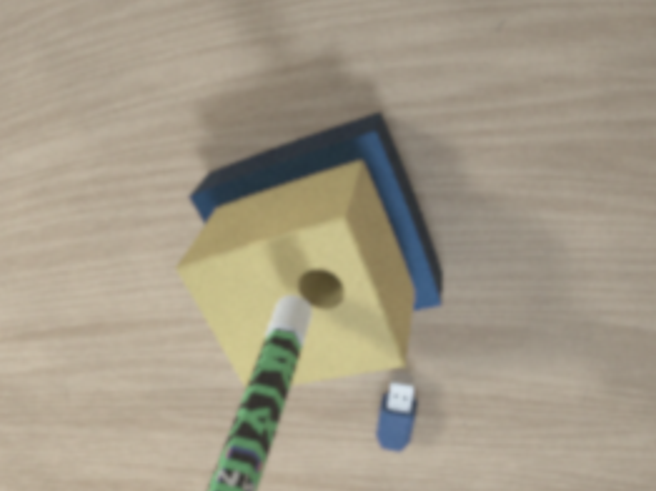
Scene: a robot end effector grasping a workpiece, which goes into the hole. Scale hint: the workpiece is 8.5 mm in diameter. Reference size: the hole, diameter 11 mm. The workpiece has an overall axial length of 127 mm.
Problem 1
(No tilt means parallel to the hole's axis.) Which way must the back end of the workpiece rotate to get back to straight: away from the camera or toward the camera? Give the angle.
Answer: Toward the camera, 3°

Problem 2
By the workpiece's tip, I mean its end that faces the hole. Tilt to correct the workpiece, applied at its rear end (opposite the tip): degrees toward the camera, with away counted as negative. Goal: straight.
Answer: 3°

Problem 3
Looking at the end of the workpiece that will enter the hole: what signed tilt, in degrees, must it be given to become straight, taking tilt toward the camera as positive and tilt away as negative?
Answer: -3°

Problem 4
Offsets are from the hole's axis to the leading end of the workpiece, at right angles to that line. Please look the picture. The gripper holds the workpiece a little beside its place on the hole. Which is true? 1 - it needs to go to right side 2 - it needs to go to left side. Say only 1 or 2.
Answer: 1

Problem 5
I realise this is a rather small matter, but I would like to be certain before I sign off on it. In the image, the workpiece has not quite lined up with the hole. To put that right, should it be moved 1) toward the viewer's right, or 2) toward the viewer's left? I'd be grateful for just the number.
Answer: 1

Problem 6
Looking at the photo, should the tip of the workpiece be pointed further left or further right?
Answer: It should be pointed further right.

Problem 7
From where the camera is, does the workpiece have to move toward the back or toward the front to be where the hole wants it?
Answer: front

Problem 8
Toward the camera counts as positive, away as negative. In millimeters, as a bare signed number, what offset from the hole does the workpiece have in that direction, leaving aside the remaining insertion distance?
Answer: -2.5
